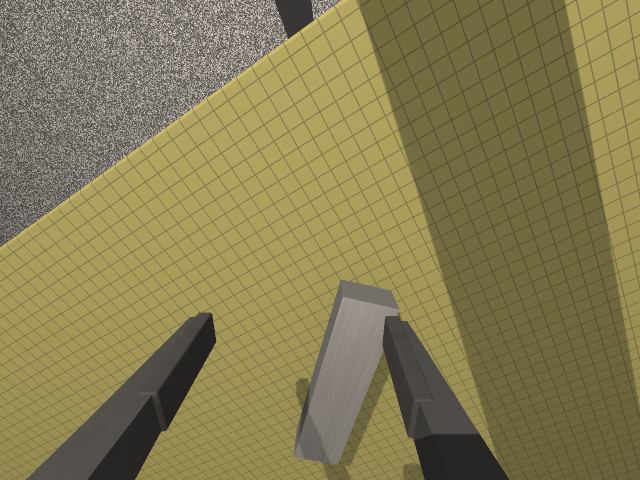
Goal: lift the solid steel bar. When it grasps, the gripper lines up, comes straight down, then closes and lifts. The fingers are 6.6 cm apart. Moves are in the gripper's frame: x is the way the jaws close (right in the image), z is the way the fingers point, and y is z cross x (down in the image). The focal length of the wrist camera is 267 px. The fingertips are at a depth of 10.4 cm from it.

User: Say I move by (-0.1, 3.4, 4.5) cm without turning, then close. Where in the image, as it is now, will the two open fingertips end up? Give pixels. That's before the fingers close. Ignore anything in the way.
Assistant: (250, 326) and (361, 328)

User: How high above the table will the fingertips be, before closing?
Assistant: 1.3 cm

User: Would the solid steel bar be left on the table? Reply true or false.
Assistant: true

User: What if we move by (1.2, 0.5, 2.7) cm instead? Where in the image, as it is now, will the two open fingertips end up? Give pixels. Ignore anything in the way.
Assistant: (262, 300) and (396, 302)

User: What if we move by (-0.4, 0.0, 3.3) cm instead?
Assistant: (233, 285) and (363, 287)

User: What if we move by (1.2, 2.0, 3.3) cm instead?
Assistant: (266, 320) and (390, 322)

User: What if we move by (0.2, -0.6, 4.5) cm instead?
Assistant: (249, 266) and (371, 267)

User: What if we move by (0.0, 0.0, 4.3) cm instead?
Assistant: (246, 276) and (367, 278)

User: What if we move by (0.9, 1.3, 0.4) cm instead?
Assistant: (242, 347) and (399, 350)
